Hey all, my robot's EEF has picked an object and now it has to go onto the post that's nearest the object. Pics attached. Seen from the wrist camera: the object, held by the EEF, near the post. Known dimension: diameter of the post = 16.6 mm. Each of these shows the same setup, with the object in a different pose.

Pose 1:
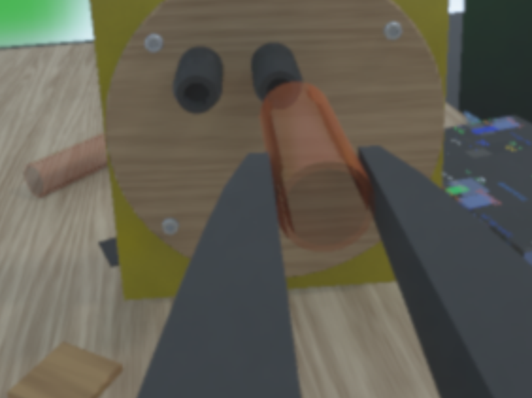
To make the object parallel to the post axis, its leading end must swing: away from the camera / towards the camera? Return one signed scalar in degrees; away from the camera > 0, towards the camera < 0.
0
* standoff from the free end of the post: 22.7 mm

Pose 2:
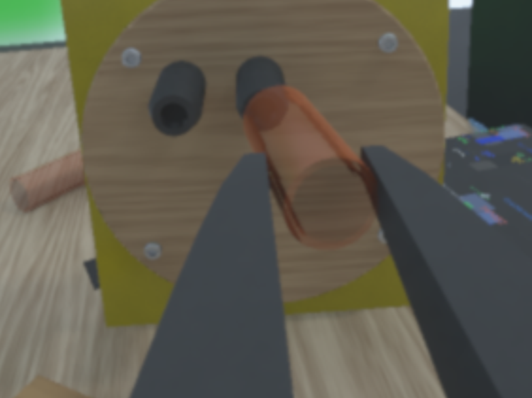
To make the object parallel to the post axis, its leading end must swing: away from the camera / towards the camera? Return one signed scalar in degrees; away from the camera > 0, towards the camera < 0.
-1
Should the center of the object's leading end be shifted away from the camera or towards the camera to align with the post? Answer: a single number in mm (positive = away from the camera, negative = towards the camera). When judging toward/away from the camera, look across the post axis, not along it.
-0.6
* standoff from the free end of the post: 7.4 mm

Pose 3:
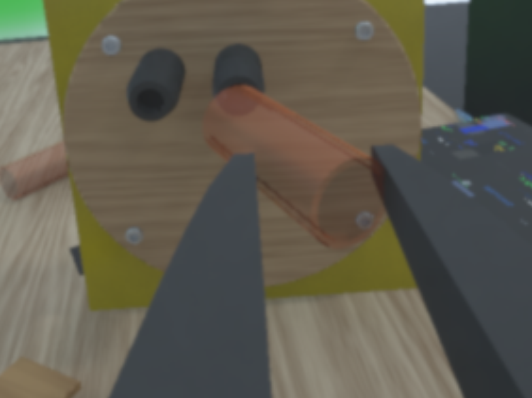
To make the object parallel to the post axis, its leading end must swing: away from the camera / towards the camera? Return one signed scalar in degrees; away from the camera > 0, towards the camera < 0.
-1
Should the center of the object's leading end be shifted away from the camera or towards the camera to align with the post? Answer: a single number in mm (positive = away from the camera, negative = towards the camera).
-1.4
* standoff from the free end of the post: 15.4 mm

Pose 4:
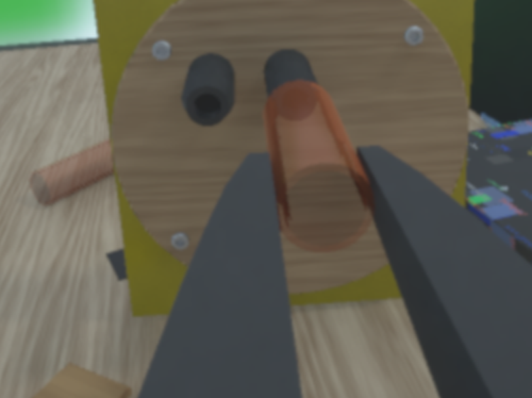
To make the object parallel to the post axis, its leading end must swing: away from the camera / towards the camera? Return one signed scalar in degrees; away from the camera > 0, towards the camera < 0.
0
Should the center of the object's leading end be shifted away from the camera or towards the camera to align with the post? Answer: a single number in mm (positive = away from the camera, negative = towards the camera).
0.0
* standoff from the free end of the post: 10.7 mm
